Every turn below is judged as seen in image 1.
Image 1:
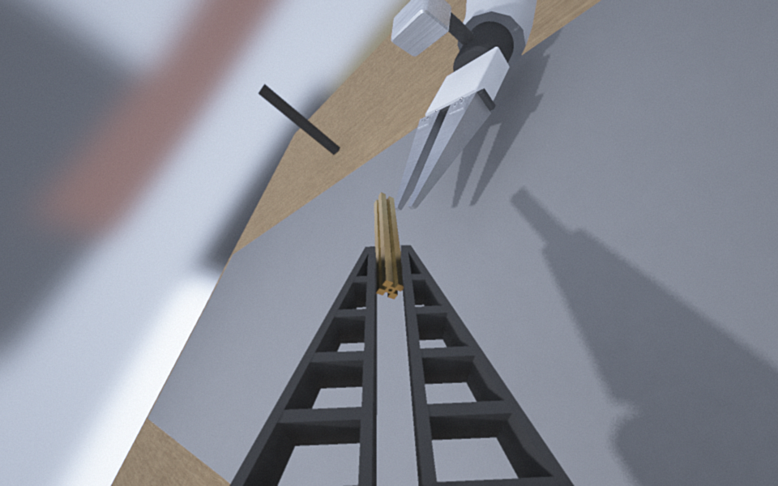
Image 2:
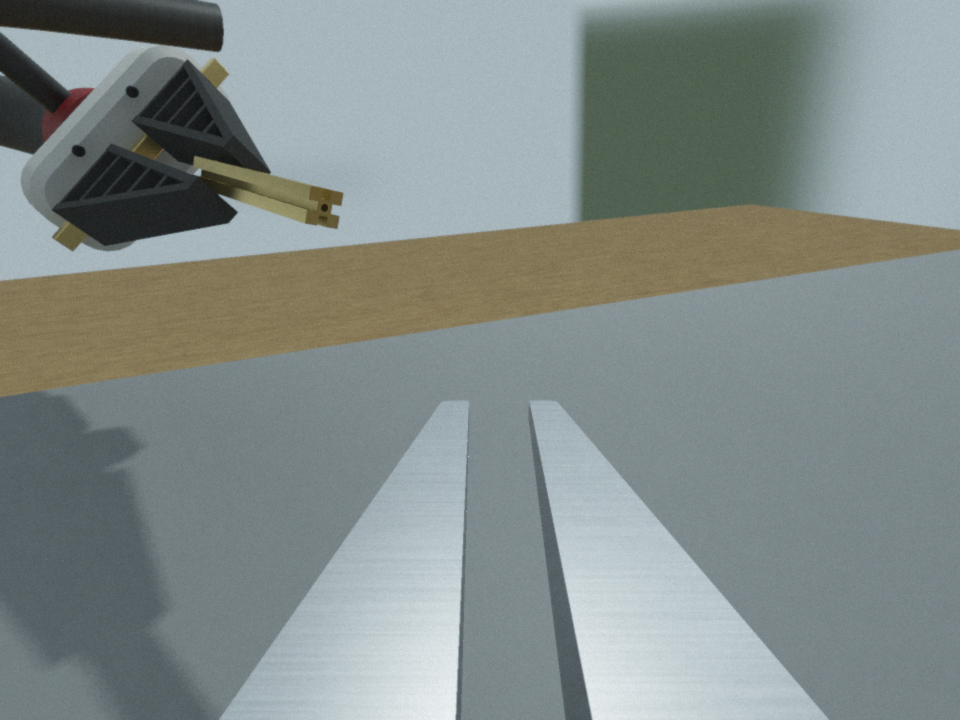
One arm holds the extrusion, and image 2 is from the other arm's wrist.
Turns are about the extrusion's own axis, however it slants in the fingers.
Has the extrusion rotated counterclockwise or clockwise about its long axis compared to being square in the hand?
Clockwise

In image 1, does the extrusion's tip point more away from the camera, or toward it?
Away

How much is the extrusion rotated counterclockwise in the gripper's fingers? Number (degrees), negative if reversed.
-31.5
